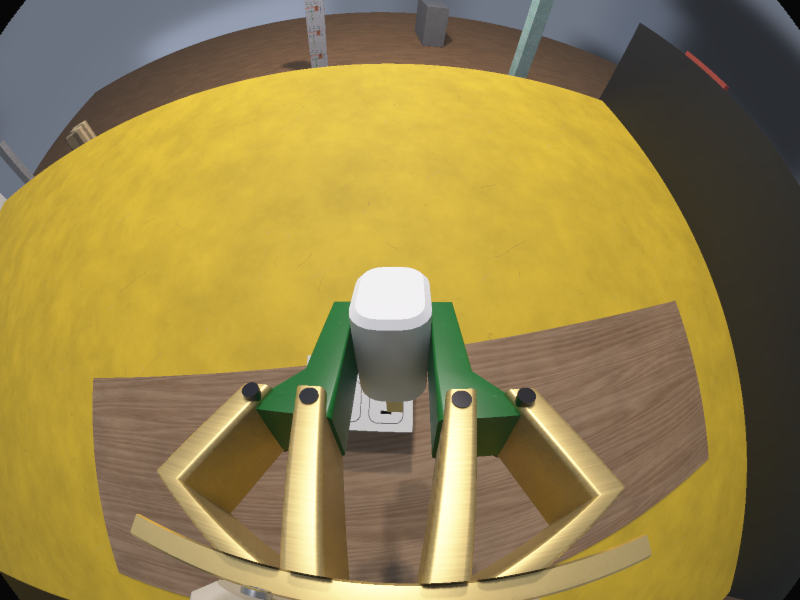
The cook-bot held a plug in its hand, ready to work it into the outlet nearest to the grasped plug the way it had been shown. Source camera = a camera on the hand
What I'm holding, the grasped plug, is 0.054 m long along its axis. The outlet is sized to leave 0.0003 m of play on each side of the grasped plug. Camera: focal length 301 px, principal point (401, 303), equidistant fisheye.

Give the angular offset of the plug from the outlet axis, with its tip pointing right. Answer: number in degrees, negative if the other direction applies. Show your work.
Tip at (395, 398)
50 mm back along its center line: (391, 300)
If it were straight, that would be at (405, 385)
The difference has a component of 12.8 px left
At about 3.65 px/mm, that's 12.8 / 3.65 = 3.5 mm
Its tail end leans asin(3.5 / 50) = 4° that way, so its tip points right
Answer: +4
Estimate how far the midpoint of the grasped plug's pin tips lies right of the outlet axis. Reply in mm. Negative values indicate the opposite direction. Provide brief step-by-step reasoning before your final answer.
Tip at (395, 398), outlet at (386, 402)
Gap along the axis ≈ 69.3 mm
Pushed straight in, it lands at (390, 405)
Its miss has a component of 3.8 px right
Scale that way ≈ 1.57 px/mm
Offset = 3.8 / 1.57 = 2.4 mm
Answer: +2.4
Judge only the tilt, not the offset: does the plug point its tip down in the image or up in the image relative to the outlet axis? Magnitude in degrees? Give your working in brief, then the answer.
Tip at (395, 398)
50 mm back along its center line: (391, 300)
If it were straight, that would be at (405, 385)
The difference has a component of 91.9 px up in the image
At about 3.52 px/mm, that's 91.9 / 3.52 = 26.1 mm
Its tail end leans asin(26.1 / 50) = 31° that way, so its tip points down in the image
Answer: 31 degrees down
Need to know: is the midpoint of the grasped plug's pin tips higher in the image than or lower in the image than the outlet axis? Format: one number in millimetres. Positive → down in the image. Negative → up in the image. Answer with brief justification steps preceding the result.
Tip at (395, 398), outlet at (386, 402)
Gap along the axis ≈ 69.3 mm
Pushed straight in, it lands at (390, 405)
Its miss has a component of 2.6 px down in the image
Scale that way ≈ 1.54 px/mm
Offset = 2.6 / 1.54 = 1.7 mm
Answer: +1.7
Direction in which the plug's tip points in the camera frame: [0.01, 0.80, 0.60]
